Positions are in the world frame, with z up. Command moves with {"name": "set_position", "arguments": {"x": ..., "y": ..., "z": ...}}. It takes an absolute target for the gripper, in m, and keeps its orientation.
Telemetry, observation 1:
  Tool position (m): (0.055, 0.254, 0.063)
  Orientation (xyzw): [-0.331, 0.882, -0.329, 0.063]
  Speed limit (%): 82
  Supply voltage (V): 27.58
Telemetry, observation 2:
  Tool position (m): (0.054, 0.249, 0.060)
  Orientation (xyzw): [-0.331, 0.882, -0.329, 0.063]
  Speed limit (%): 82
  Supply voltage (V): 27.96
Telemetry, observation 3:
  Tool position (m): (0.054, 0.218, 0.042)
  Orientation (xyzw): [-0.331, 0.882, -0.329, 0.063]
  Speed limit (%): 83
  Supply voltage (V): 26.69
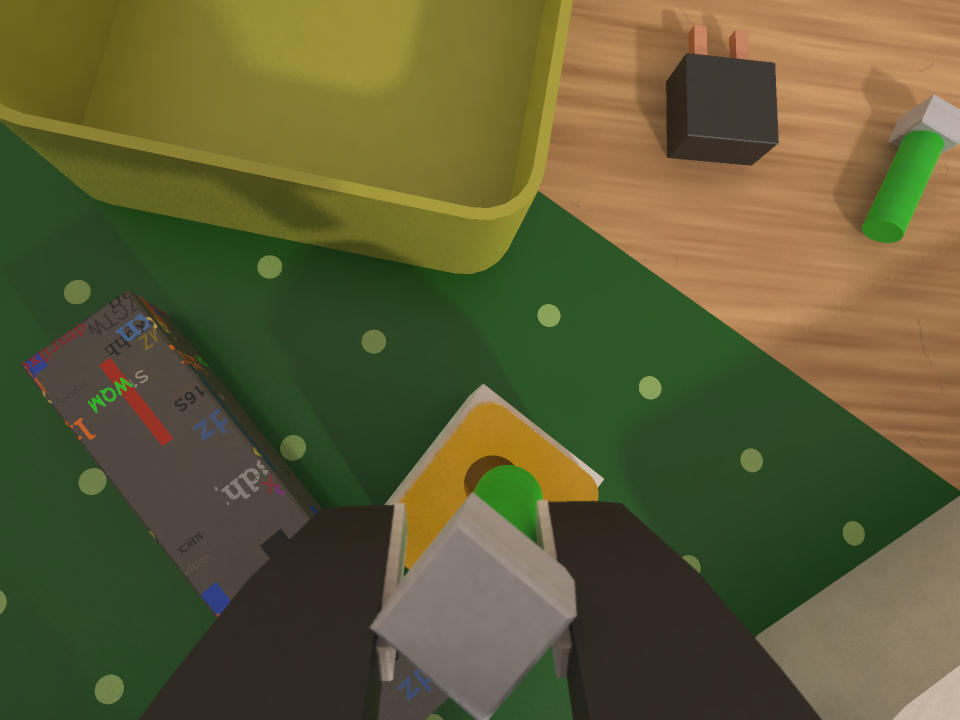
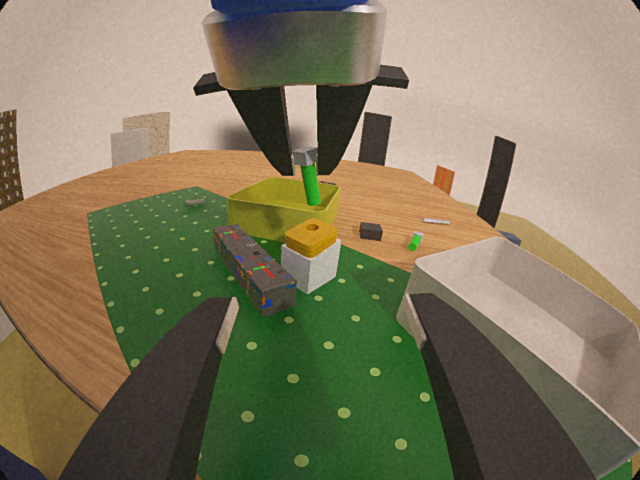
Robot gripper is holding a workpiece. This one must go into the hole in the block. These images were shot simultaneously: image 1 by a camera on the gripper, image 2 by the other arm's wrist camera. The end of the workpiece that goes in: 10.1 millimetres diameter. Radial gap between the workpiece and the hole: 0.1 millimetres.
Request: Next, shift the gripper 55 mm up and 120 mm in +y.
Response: {"name": "set_position", "arguments": {"x": 0.054, "y": 0.338, "z": 0.097}}
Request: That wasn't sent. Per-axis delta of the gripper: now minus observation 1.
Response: (-0.001, -0.036, -0.021)
